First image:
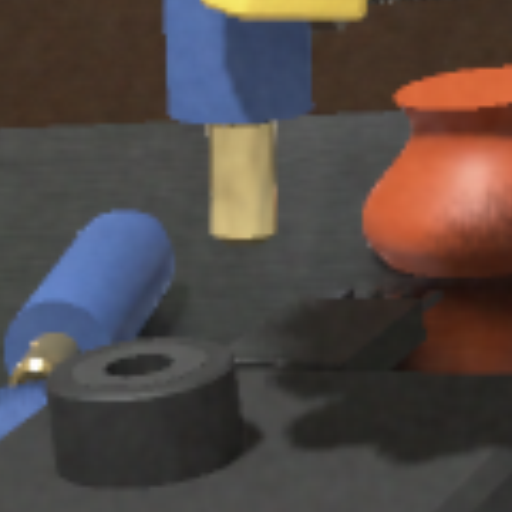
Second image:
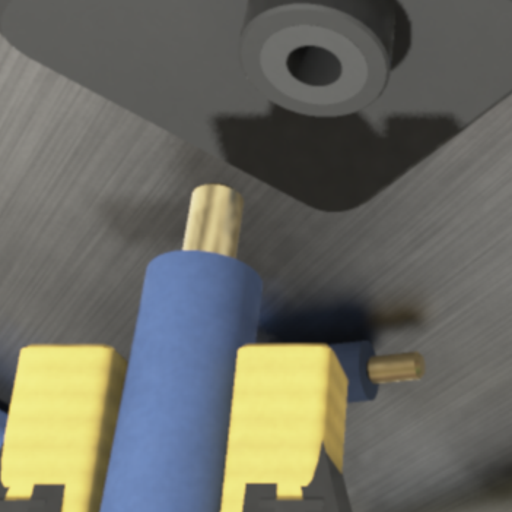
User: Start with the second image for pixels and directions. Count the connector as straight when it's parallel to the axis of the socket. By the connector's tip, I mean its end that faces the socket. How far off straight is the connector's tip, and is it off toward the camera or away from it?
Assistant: 5°, toward the camera

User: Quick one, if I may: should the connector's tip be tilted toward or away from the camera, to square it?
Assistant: Away

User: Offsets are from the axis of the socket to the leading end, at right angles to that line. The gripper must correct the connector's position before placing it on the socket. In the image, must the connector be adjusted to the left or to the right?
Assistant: To the right

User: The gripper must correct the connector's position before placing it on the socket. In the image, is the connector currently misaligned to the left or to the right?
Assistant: To the left

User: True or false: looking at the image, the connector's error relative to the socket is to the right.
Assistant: False

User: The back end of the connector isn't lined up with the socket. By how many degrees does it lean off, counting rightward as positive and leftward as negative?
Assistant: +2°

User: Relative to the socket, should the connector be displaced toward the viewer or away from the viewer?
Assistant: Toward the viewer

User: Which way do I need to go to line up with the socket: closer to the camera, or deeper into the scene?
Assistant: Closer to the camera.
